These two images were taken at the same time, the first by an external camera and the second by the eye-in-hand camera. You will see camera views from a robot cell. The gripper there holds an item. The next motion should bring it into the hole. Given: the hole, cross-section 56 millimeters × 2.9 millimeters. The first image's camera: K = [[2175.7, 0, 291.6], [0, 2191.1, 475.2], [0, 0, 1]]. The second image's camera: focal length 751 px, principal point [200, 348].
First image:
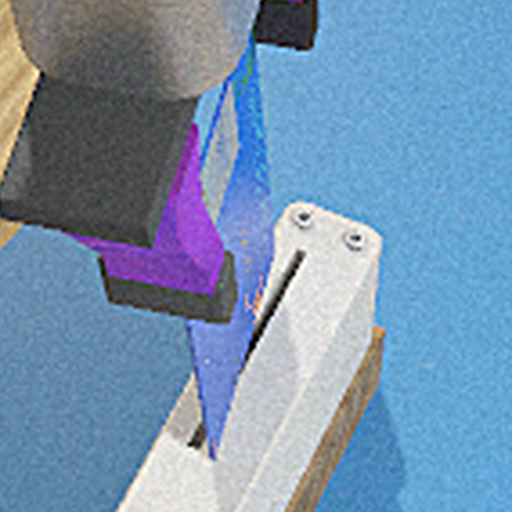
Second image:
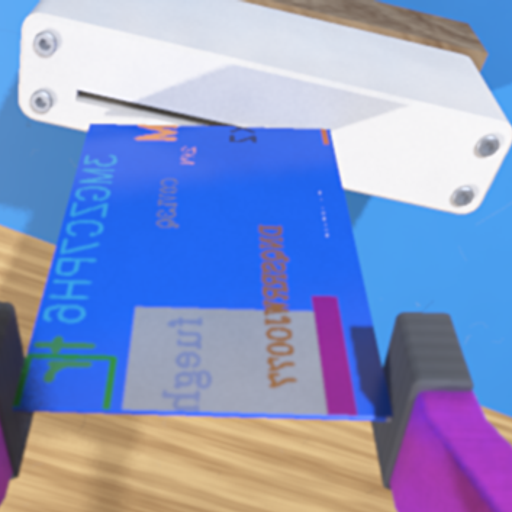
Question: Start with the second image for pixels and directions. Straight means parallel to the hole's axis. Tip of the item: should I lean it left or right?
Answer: Right.

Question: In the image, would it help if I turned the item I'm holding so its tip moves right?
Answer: Yes

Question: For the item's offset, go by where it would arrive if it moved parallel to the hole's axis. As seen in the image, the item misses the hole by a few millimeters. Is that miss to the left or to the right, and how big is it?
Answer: To the right, 2.8 mm

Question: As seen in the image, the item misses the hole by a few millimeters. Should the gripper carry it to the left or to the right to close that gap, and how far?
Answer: To the left, 2.8 mm

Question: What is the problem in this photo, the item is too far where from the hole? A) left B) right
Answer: B

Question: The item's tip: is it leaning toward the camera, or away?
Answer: toward

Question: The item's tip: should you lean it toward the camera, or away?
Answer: away

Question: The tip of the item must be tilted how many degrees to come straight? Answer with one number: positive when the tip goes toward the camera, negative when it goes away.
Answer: -3°

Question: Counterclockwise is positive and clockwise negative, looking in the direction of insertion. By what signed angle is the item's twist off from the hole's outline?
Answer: +11°

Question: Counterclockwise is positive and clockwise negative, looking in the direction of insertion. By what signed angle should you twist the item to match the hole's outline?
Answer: -11°
